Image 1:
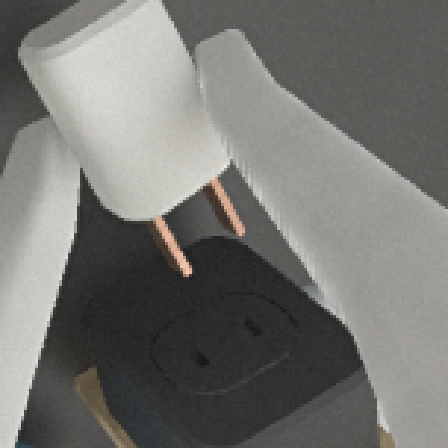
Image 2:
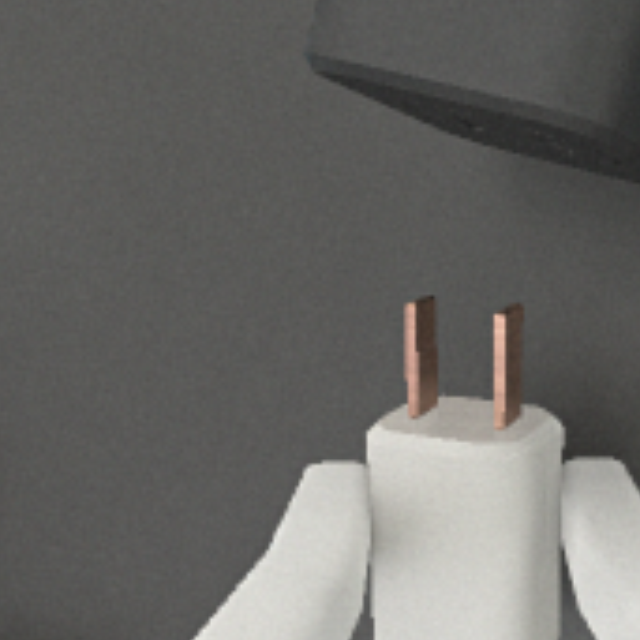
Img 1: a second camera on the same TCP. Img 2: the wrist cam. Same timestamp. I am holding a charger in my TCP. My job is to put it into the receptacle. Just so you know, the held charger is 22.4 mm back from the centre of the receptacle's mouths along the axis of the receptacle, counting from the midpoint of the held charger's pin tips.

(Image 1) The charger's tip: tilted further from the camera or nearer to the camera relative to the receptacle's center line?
nearer
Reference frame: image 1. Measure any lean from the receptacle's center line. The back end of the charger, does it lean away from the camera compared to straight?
Yes
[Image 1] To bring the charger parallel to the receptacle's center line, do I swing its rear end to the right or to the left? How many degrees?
right, 16.4°
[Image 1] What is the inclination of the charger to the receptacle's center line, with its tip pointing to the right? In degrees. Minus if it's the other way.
16.4
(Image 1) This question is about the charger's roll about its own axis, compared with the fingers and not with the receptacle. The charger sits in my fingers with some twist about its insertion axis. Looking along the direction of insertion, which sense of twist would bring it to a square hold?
Clockwise
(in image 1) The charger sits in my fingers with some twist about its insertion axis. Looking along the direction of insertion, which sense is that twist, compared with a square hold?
Counterclockwise
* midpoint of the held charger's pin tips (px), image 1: (208, 250)
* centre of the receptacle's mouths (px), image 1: (223, 340)
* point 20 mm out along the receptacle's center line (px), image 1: (210, 261)
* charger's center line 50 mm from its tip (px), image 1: (84, 21)
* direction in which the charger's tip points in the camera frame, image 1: [0.45, 0.84, 0.30]
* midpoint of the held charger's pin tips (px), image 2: (464, 303)
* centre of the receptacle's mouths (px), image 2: (511, 134)
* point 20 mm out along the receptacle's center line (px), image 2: (469, 285)
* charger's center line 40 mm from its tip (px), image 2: (466, 579)
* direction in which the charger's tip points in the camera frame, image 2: [-0.01, -0.94, -0.34]
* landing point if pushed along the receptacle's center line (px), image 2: (510, 134)
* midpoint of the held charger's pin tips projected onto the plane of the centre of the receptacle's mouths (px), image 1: (224, 339)
